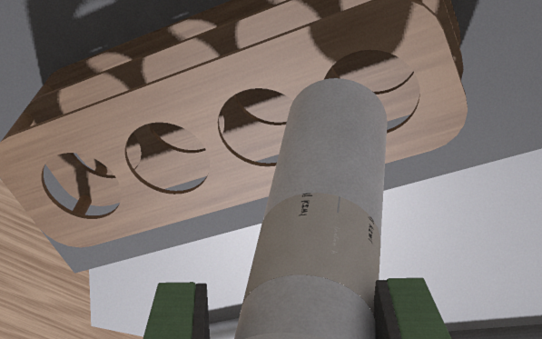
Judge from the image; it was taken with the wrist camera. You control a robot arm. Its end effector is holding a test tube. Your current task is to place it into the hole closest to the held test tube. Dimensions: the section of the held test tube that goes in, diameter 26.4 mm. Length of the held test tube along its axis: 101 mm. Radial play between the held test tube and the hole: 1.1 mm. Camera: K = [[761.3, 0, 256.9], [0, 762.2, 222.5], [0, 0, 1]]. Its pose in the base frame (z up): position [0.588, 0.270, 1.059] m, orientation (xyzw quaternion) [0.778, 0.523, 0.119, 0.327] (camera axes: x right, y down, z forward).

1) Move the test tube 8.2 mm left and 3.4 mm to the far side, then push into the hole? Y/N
No. That move goes the wrong way. Move the test tube 8.2 mm right and 3.4 mm to the far side. Then slide it straight in.

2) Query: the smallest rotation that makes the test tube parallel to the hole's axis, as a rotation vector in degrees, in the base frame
[0, 0, 0]

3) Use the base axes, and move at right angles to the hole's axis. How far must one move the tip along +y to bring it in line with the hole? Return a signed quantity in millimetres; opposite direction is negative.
5.8

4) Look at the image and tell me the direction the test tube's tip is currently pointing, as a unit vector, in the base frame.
[0.00, 0.00, -1.00]

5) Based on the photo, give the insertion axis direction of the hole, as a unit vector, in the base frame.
[0.00, 0.00, -1.00]

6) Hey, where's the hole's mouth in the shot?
[370, 94]

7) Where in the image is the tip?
[337, 120]

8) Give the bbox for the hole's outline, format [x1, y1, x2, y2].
[321, 49, 419, 135]

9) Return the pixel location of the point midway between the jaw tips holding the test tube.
[290, 321]

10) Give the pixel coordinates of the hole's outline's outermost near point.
[375, 50]

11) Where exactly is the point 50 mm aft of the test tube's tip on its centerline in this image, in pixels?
[319, 241]

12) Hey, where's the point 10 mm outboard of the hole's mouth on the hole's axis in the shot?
[368, 112]

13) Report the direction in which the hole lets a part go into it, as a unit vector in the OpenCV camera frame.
[0.16, -0.63, 0.76]

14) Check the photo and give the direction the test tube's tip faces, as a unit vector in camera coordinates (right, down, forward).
[0.16, -0.63, 0.76]

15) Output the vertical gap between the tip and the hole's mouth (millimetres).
21.2 mm

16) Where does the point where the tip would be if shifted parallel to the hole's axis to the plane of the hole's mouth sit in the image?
[343, 81]
